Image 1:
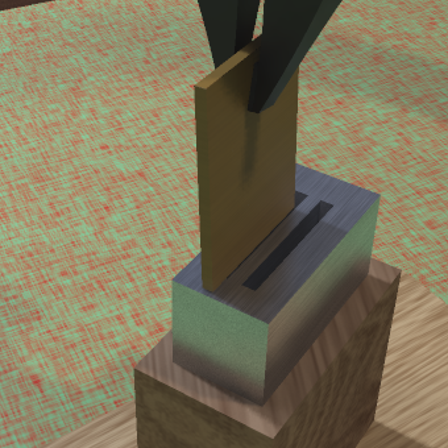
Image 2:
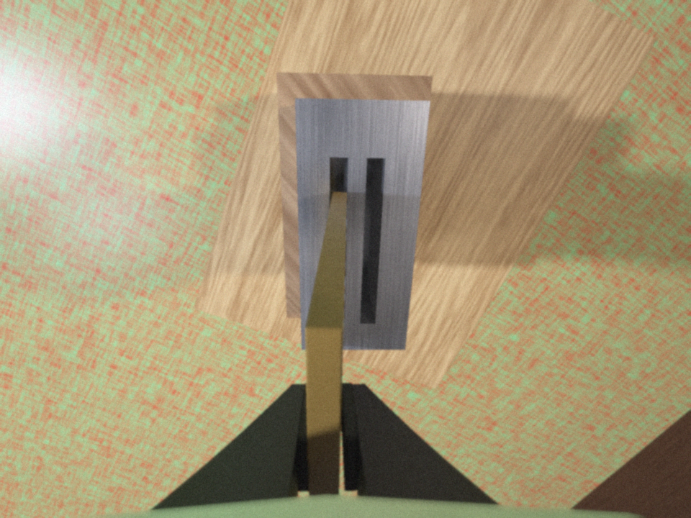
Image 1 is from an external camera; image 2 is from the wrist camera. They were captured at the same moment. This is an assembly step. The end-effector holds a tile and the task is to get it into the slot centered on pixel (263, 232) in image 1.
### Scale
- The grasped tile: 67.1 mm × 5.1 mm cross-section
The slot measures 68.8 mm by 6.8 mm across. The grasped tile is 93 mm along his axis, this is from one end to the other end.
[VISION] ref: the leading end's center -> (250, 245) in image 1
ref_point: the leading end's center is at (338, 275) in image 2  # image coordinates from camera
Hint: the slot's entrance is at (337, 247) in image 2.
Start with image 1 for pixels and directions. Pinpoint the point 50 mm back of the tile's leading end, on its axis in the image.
(250, 147)

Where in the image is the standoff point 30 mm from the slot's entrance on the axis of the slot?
(266, 176)

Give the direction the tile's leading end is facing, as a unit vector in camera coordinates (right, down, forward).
[0.02, 0.79, 0.61]

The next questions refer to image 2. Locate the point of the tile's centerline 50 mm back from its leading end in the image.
(333, 348)

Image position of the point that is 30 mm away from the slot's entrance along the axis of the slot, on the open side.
(339, 279)

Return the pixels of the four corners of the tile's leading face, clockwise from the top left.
(333, 191), (346, 192), (343, 345), (331, 345)

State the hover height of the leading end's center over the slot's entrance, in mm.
0.4 mm

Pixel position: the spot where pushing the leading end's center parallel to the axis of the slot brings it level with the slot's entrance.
(338, 274)

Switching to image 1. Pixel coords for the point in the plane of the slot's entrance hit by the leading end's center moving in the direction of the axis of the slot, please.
(250, 246)

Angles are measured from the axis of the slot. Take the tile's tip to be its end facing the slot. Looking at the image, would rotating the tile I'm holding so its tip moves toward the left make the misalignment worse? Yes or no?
No

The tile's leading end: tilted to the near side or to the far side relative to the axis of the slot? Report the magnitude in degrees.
near side, 1 degree

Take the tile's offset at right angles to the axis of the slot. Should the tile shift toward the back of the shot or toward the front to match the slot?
Toward the back

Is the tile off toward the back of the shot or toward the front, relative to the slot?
Toward the front
